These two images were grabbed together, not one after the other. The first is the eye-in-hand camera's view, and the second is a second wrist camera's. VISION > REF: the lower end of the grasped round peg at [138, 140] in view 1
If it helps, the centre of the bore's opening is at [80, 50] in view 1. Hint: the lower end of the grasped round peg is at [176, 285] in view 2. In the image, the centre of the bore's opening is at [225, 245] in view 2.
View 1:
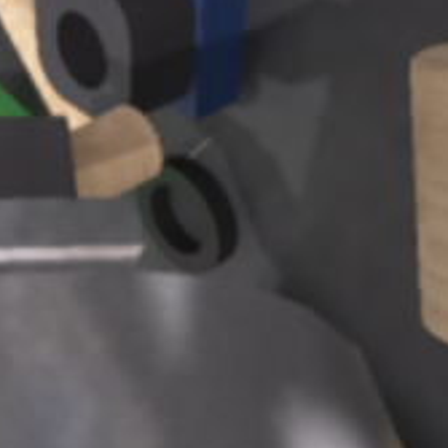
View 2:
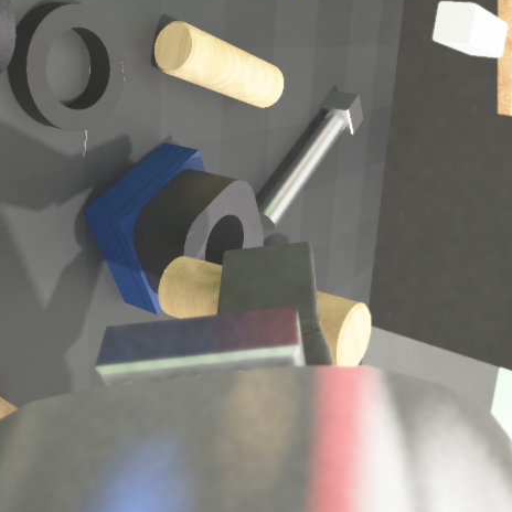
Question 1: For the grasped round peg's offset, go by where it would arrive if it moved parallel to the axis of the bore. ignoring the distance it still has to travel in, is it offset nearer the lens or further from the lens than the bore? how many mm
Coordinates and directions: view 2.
nearer the lens, 21 mm
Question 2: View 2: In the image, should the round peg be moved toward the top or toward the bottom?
Top
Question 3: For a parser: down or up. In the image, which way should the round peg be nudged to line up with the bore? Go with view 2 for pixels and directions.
up
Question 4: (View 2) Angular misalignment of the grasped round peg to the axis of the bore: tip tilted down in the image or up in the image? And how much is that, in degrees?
down, 2 deg
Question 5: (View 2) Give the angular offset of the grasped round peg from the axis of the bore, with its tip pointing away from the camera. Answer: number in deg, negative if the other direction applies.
1
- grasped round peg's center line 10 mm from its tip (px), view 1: [97, 160]
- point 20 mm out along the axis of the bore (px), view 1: [0, 81]
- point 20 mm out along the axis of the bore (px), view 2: [286, 263]
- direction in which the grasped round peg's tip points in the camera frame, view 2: [-0.85, -0.18, 0.50]
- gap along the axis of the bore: 4 mm
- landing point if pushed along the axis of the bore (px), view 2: [163, 280]
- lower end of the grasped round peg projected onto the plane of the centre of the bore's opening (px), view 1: [156, 132]
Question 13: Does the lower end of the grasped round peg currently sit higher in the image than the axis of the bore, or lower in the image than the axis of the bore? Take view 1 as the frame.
lower
